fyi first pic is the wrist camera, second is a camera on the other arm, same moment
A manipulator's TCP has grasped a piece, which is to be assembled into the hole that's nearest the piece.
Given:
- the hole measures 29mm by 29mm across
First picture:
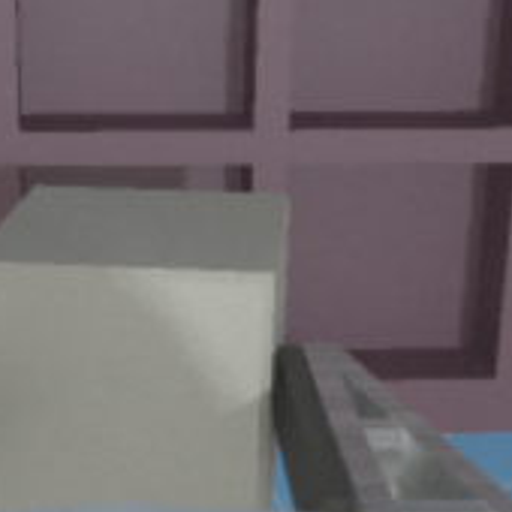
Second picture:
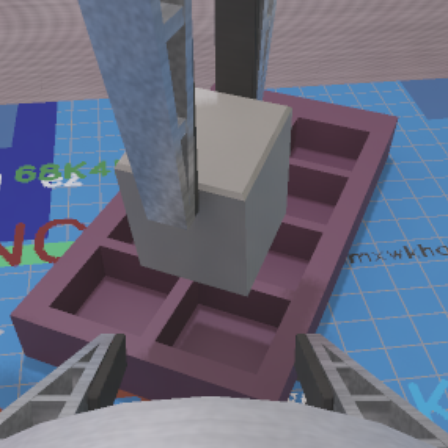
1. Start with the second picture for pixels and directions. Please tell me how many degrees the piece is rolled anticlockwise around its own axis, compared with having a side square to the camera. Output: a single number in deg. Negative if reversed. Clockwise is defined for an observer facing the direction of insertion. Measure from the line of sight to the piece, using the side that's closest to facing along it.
-26
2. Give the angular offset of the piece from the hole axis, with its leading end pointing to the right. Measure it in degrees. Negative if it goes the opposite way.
4
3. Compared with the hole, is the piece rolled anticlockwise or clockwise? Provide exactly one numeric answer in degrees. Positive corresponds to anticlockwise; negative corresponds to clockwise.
0
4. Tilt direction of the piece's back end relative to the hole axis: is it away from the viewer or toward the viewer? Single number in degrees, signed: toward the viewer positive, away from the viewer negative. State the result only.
10
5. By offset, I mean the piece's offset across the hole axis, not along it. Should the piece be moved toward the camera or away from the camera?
toward the camera
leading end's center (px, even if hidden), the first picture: (160, 309)
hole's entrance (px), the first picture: (136, 277)
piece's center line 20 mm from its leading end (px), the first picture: (135, 371)
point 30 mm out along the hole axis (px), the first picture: (149, 356)
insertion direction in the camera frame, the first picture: [-0.04, -0.36, 0.93]
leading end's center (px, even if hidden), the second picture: (214, 240)
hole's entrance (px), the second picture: (224, 320)
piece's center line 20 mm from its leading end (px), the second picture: (209, 179)
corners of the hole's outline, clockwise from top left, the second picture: (197, 273), (291, 300), (256, 374), (154, 341)
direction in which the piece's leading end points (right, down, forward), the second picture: [0.07, 0.49, 0.87]
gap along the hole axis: 25.6 mm
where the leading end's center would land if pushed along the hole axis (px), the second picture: (214, 312)
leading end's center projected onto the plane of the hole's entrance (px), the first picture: (148, 248)
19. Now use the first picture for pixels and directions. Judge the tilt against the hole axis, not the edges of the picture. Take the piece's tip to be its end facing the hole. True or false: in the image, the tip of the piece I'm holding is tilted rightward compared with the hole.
True
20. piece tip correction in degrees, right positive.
-10
